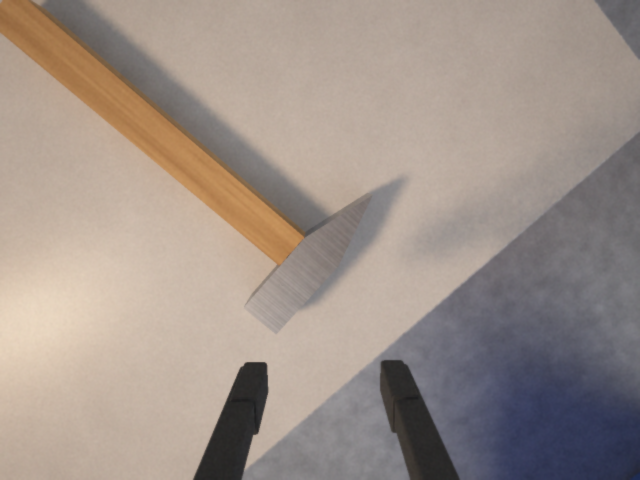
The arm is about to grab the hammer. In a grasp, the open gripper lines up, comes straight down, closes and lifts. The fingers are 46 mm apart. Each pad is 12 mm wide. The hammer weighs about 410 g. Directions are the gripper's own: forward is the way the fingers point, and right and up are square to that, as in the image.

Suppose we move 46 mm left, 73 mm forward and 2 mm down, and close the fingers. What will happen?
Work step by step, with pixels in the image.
Open fingertips: (210, 316) and (285, 315)
Their height above the table: 12 mm
Way in: a finger hits the hammer at (284, 312).
Answer: A finger hits the hammer on the way in.

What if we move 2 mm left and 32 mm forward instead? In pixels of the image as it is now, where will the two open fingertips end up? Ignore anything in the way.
(273, 343) and (366, 341)

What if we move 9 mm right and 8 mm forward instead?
(292, 367) and (398, 366)

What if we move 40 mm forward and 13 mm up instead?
(278, 312) and (367, 311)

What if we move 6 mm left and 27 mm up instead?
(251, 314) and (366, 313)

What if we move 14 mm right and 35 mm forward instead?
(306, 339) and (397, 338)

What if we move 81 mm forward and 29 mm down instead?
(288, 350) and (359, 349)

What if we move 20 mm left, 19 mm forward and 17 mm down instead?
(232, 388) and (330, 387)

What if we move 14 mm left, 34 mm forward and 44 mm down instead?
(254, 420) and (341, 418)
